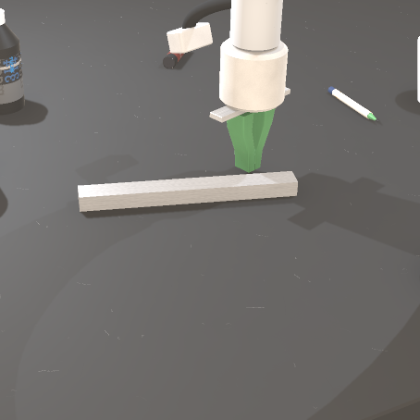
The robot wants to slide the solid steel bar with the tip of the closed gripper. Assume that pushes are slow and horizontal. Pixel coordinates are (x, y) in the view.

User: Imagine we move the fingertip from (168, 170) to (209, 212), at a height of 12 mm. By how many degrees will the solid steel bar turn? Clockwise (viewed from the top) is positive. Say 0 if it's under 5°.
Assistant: -35
